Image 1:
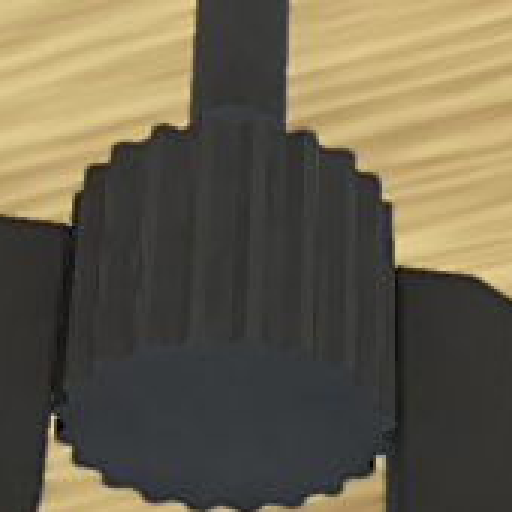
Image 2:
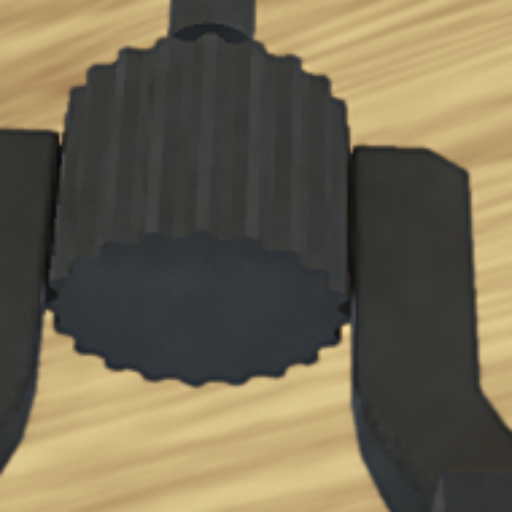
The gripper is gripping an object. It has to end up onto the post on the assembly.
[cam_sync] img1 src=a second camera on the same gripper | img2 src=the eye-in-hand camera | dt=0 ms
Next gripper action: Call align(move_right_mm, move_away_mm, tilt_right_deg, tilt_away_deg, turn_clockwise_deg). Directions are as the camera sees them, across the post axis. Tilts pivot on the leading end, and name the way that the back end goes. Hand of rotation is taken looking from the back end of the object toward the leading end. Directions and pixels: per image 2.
align(0.0, -0.1, 0, 0, 0)
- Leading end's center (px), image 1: (232, 216)
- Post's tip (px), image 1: (236, 137)
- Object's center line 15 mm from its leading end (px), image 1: (223, 428)
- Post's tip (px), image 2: (210, 50)
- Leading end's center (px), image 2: (207, 122)
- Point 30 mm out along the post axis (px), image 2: (192, 436)
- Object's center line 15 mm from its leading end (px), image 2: (197, 312)
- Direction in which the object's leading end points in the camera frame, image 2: [0.03, -0.78, 0.62]
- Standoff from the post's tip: 6.2 mm
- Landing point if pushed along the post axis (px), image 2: (210, 51)
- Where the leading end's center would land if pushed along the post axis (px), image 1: (236, 136)
